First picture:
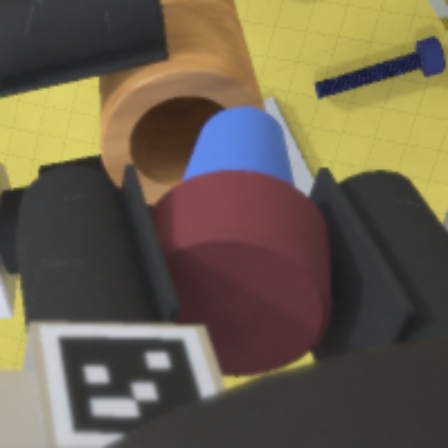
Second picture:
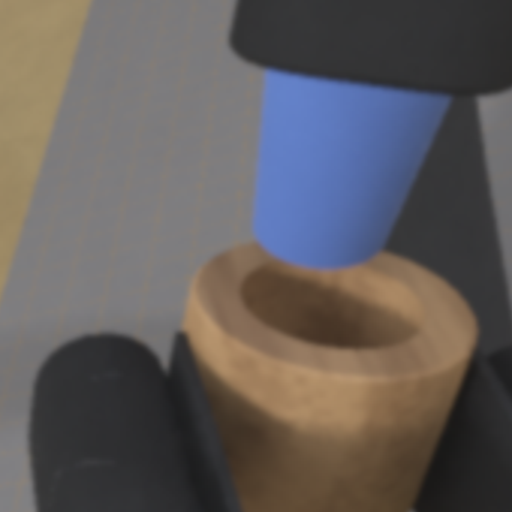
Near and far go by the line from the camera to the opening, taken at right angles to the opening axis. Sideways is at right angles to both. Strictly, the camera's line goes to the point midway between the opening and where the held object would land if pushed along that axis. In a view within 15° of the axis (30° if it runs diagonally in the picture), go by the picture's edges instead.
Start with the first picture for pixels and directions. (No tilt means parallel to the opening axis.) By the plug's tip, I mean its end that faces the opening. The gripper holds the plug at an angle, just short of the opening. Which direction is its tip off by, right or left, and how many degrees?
Right, 9 degrees

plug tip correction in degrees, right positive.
-9

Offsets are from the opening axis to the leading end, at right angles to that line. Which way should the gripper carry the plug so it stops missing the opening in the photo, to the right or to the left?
It should carry it to the left.

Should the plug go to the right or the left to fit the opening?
It should go to the left.

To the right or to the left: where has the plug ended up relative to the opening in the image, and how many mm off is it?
To the right, 8.4 mm

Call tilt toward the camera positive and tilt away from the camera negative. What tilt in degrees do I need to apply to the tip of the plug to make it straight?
+4°
